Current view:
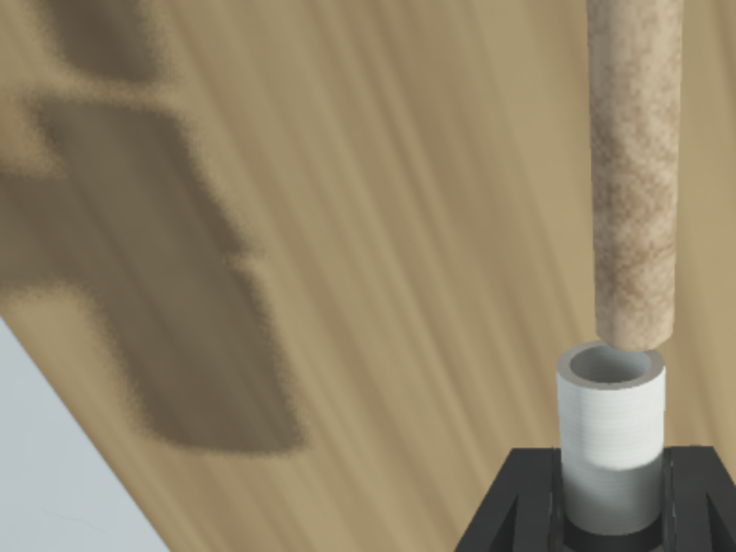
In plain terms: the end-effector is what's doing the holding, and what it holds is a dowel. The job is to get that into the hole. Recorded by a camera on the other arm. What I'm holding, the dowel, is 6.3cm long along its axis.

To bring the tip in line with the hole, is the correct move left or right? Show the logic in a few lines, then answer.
Tip at (634, 338), hole at (610, 363)
Gap along the axis ≈ 2.5 mm
Pushed straight in, it lands at (634, 362)
Its miss has a component of 23.8 px right
Scale that way ≈ 10.22 px/mm
Offset = 23.8 / 10.22 = 2.3 mm
Answer: Left
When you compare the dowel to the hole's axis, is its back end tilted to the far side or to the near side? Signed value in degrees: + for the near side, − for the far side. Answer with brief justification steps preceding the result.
If it were straight, the dowel would be seen about 64° from end-on
It's seen about 64° from end-on
Its back end leans 64 - 64 = 0°
Answer: 0
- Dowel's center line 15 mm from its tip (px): (634, 177)
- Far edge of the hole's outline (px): (610, 345)
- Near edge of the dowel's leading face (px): (634, 351)
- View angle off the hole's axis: 63 degrees
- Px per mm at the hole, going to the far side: 4.8
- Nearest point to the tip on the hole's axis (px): (610, 340)
